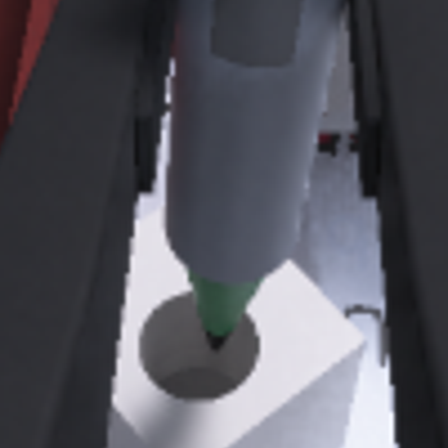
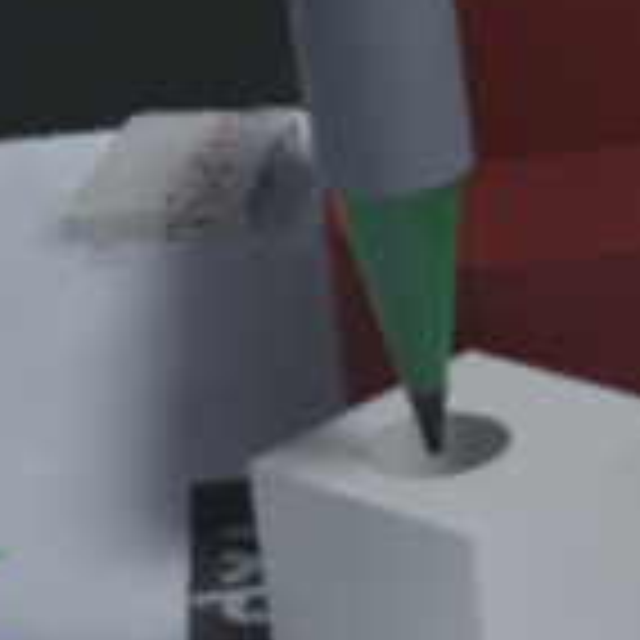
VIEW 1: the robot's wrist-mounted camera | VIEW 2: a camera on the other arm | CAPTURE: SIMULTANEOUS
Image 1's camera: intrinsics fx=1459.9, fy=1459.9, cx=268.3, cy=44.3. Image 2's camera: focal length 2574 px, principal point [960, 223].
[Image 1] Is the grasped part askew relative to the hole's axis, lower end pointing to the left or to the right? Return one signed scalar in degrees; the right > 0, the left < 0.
-2
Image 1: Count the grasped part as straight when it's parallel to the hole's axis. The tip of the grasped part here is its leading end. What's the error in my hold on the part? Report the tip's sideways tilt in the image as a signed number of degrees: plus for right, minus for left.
-2°
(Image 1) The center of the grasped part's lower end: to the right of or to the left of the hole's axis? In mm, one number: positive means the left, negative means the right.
-2
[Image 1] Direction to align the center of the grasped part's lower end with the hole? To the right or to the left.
Left
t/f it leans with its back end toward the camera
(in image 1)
true
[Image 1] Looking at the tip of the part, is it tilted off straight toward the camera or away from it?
Away
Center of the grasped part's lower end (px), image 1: [215, 346]
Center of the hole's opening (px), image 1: [198, 344]
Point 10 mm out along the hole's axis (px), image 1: [199, 307]
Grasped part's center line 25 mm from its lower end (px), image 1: [228, 251]
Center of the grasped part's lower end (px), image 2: [435, 452]
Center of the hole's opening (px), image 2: [435, 444]
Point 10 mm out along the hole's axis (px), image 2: [425, 355]
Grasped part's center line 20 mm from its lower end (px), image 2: [410, 273]
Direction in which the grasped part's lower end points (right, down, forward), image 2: [0.04, 0.91, 0.40]
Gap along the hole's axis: 0 mm
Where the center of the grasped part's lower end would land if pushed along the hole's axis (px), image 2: [435, 454]
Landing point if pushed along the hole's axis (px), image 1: [215, 346]
